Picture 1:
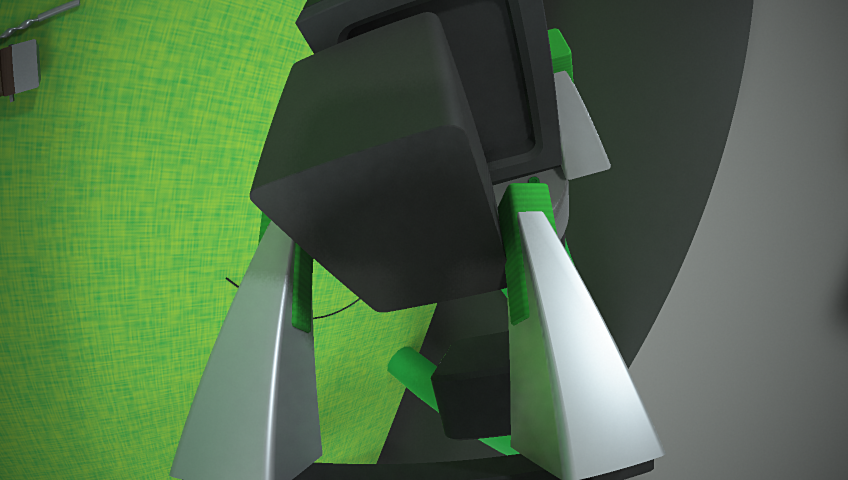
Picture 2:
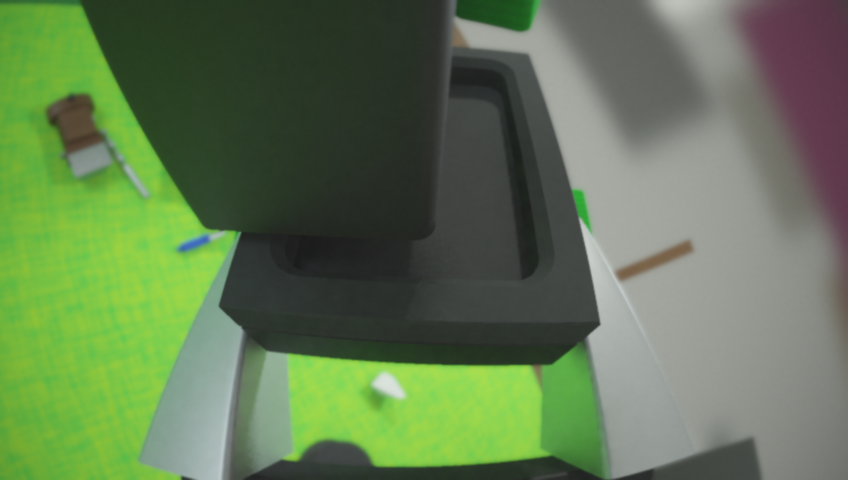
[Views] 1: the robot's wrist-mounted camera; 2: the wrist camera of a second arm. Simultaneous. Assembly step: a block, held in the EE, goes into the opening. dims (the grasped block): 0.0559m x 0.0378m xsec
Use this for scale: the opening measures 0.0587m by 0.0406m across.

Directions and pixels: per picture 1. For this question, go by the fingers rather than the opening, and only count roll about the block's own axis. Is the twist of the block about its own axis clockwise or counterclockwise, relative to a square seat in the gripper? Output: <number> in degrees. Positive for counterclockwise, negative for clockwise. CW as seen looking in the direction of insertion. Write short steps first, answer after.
Across its leading end, its midline runs from [338, 142] to [467, 101]
Square in the fingers, that would run from [331, 125] to [469, 120]
So it's rolled about 20° counterclockwise
Answer: 20
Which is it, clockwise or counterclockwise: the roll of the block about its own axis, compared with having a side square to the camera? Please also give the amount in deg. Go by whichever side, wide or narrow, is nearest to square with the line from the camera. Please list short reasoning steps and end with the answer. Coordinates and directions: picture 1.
Across its leading end, its midline runs from [338, 142] to [467, 101]
Square to the camera, that would run from [331, 125] to [469, 120]
So it's rolled about 20° counterclockwise
Answer: counterclockwise, 20°
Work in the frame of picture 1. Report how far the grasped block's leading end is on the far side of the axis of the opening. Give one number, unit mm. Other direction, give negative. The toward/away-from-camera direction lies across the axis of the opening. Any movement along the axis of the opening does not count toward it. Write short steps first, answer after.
Picture 1: leading end at [400, 121], opening at [455, 101]
Picture 2: leading end at [338, 113], opening at [418, 133]
Let g be the gap along the axis, d the offset away from picture 1's camera, and s the offset to the right in picture 1
s ≈ -15.3 mm
In picture 1 it looks 2.3 mm out along the axis: 0.6 g + 0.8 d + 0.1 s = 2.3
In picture 2 it looks 3.9 mm out along the axis: 0.75 g - 0.64 d - 0.16 s = 3.9
Solving: g = 3.7 mm, d = 2.0 mm
Answer: 2.0
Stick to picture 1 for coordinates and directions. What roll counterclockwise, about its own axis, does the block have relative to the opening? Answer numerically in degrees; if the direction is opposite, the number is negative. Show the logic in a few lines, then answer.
Across its leading end, its midline runs from [338, 142] to [467, 101]
Matched to the opening, that would run from [338, 142] to [467, 101]
So it's rolled about 0°
Answer: 0
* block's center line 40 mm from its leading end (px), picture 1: [405, 247]
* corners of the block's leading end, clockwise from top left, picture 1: [286, 66], [435, 8], [489, 169], [378, 199]
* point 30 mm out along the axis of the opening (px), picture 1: [471, 181]
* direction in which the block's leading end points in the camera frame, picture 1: [-0.07, -0.82, 0.57]
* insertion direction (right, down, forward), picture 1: [-0.07, -0.82, 0.57]
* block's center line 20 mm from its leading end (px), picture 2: [324, 17]
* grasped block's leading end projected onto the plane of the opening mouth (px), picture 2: [340, 127]
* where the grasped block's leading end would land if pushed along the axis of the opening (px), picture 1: [400, 113]
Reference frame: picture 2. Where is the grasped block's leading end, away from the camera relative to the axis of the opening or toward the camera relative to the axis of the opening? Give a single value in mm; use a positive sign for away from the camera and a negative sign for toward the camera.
3.8
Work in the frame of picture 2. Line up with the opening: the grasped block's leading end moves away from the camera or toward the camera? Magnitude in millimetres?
toward, 3.8 mm
